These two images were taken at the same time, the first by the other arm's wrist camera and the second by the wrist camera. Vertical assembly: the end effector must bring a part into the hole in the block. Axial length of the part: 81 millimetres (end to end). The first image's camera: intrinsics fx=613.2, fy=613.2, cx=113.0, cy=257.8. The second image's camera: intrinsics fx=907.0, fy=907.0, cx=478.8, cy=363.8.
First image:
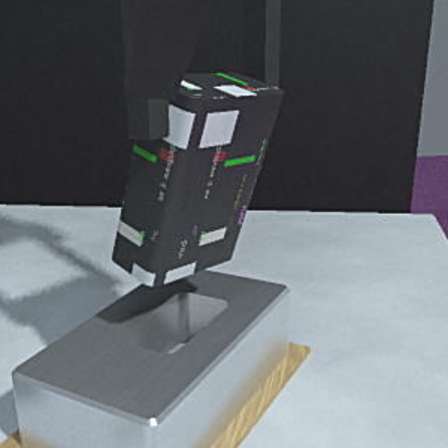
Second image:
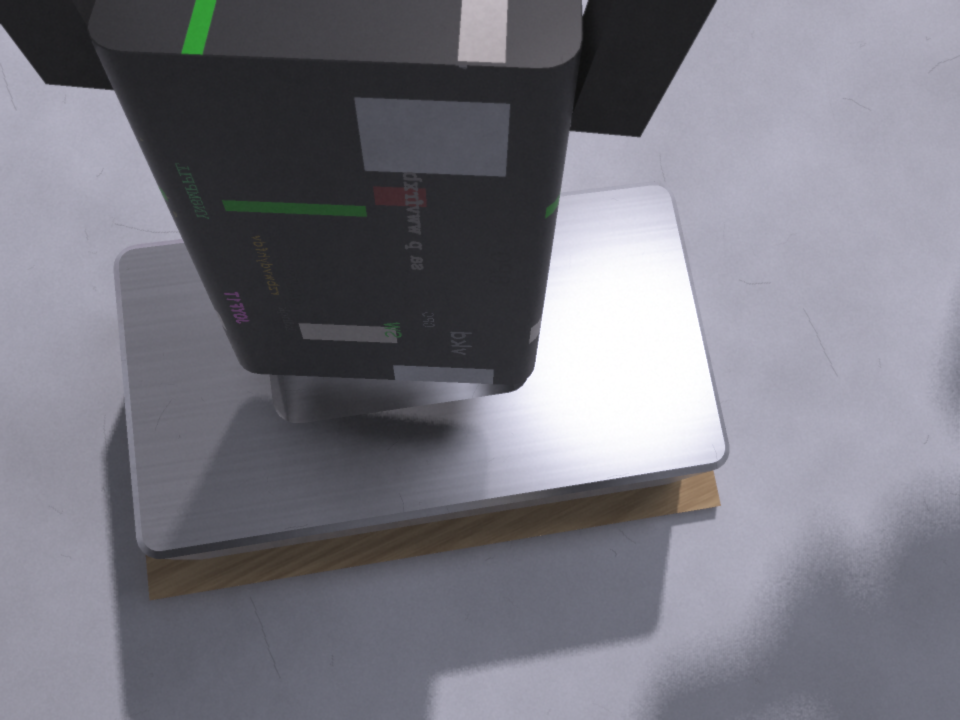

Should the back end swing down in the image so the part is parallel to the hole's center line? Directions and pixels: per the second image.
yes

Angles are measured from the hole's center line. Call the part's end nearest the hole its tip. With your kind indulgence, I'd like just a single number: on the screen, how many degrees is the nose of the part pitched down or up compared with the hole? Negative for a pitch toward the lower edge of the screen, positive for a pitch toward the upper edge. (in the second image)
-16°

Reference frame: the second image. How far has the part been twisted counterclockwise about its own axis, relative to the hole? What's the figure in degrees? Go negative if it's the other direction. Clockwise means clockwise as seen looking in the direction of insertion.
-12

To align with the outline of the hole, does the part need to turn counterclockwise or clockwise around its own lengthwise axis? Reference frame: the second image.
counterclockwise

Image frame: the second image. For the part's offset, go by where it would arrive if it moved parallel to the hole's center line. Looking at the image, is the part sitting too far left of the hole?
Yes

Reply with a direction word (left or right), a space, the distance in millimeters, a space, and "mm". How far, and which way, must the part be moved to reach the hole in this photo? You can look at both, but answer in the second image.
right 1 mm

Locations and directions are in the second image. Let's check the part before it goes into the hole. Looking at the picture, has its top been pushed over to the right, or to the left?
Left

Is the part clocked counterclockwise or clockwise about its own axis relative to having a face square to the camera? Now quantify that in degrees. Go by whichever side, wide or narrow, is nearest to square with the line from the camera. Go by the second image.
12 degrees clockwise

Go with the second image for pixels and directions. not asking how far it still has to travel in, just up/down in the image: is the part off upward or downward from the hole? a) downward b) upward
a

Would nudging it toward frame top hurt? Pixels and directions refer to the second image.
No

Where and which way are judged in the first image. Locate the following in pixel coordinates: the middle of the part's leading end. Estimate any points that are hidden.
(173, 257)

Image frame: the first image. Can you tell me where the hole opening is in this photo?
(176, 320)

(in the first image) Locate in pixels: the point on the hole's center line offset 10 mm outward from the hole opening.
(175, 301)

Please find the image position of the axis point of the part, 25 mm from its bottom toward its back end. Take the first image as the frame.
(186, 209)

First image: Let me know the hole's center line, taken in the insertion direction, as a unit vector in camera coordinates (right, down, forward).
[0.07, 0.93, 0.36]

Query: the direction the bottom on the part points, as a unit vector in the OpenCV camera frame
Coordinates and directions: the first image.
[-0.17, 0.85, 0.49]

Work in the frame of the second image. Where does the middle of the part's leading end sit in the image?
(390, 317)

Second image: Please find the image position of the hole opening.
(397, 346)

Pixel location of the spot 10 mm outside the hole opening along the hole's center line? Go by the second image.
(397, 335)

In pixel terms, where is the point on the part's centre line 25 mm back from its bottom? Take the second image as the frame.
(380, 245)

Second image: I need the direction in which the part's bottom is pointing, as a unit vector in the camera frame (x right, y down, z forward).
[-0.02, 0.47, 0.88]

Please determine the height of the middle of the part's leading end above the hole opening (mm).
31

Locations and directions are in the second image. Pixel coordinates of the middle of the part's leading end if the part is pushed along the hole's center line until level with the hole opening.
(392, 352)

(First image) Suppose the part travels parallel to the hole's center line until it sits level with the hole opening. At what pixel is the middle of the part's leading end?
(175, 318)

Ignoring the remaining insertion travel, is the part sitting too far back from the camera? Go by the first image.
Yes.

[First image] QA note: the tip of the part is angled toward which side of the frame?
Left

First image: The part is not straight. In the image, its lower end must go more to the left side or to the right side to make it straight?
right
